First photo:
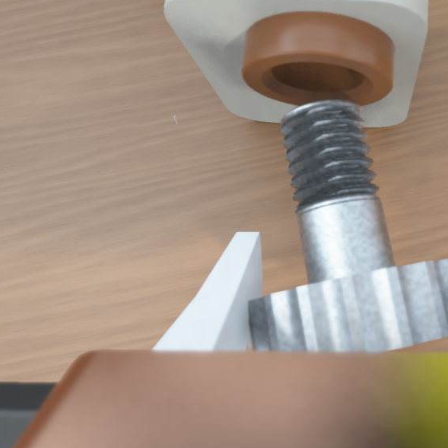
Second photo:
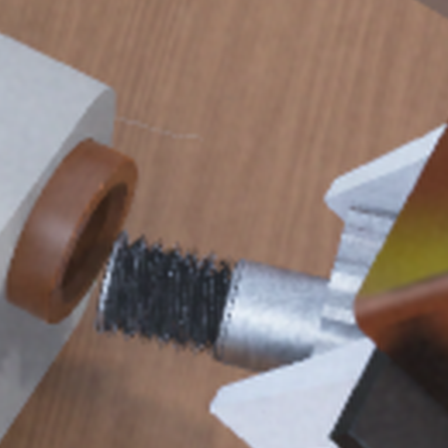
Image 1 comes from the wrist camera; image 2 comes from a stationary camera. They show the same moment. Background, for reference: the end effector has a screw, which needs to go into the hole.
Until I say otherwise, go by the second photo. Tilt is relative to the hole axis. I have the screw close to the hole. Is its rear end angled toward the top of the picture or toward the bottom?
Top
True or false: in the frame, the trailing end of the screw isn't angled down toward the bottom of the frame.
True
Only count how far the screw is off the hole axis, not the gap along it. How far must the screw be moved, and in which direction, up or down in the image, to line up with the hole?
5 mm up
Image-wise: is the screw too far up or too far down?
Too far down
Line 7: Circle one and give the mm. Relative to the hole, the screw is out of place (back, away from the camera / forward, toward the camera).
Back, away from the camera, 9 mm
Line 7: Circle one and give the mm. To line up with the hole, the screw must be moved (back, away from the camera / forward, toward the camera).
Forward, toward the camera, 9 mm
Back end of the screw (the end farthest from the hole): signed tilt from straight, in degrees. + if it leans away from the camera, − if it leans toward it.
7°
